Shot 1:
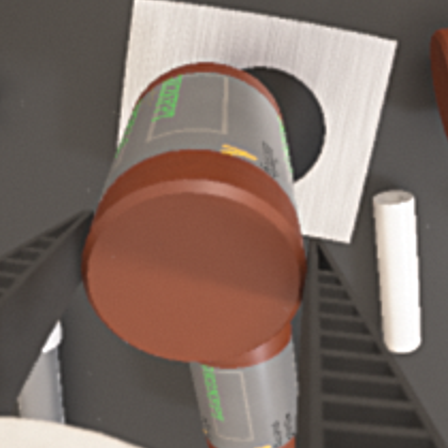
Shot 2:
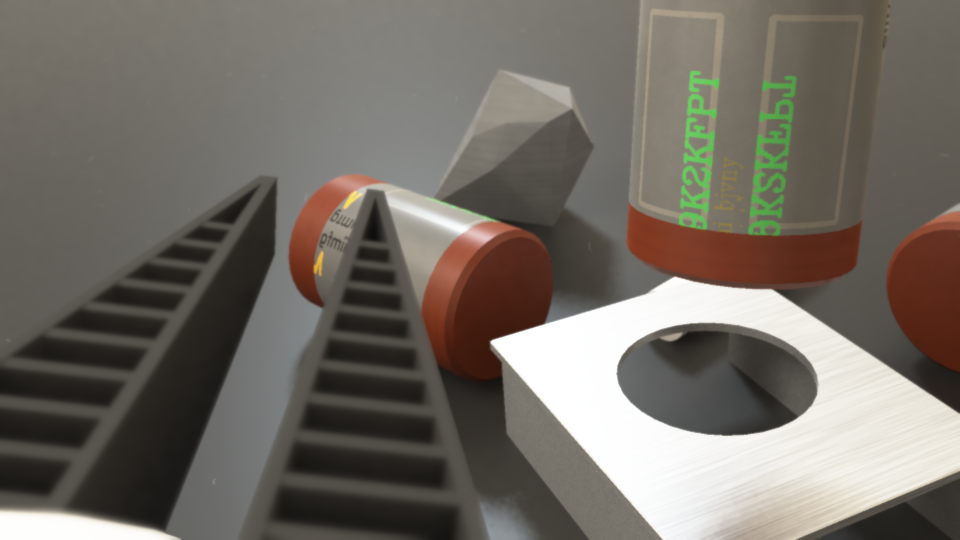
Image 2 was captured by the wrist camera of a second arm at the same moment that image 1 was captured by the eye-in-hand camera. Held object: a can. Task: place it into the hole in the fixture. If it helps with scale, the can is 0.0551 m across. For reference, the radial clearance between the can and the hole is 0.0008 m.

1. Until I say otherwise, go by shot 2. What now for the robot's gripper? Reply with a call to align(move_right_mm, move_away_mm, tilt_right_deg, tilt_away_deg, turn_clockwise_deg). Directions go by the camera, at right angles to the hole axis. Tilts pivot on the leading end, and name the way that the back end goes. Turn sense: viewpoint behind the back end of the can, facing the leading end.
align(-4.1, 18.6, -2, -12, 0)
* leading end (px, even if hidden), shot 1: (205, 133)
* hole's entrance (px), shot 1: (260, 130)
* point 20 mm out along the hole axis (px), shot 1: (256, 142)
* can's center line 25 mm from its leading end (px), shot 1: (202, 165)
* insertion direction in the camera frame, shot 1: [0.02, -0.46, 0.89]
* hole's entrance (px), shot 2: (715, 374)
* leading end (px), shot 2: (738, 256)
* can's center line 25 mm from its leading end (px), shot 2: (747, 157)
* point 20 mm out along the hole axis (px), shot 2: (718, 314)
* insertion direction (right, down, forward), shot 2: [0.07, 0.88, 0.48]
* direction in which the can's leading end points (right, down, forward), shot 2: [-0.01, 0.95, 0.30]
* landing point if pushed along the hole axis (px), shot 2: (728, 414)
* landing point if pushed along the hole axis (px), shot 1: (224, 105)

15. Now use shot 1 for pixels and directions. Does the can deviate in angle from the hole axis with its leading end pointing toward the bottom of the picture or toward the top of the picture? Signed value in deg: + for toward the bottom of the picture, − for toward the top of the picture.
-10

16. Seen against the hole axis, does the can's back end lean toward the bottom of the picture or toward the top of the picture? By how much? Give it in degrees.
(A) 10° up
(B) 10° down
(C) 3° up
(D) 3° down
B
